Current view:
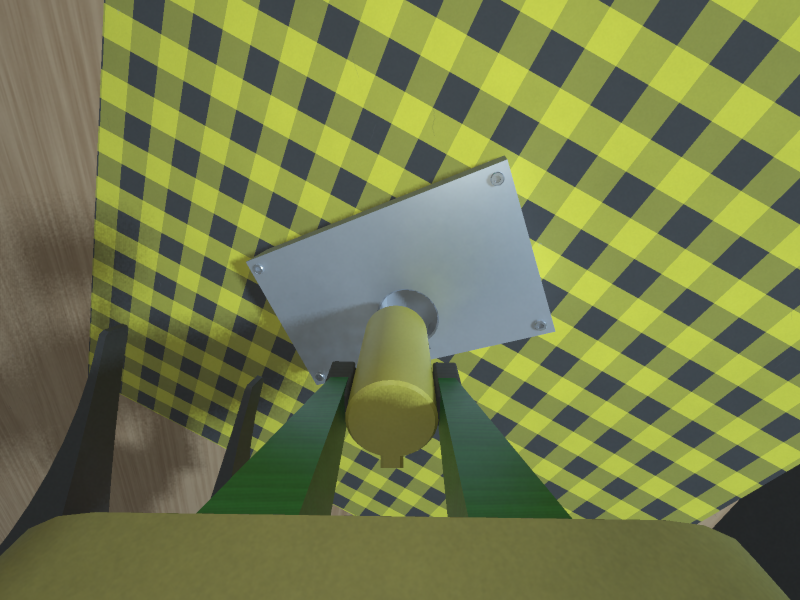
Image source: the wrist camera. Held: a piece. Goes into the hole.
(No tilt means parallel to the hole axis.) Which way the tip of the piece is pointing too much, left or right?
It points too much to the left.

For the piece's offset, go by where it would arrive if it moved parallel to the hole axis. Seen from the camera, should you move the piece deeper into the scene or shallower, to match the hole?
Shallower

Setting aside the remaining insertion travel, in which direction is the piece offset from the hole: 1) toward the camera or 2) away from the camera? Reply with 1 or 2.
2

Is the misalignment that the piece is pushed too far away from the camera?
Yes

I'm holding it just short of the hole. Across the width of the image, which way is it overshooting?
To the left.

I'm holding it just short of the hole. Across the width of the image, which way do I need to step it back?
To the right.

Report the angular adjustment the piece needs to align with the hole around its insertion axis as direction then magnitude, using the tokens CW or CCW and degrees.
CCW 22.2

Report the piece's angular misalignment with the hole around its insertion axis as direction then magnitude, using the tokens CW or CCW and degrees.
CW 22.2

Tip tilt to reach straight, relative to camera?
8.9° toward the camera.

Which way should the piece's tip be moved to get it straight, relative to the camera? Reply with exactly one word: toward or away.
toward
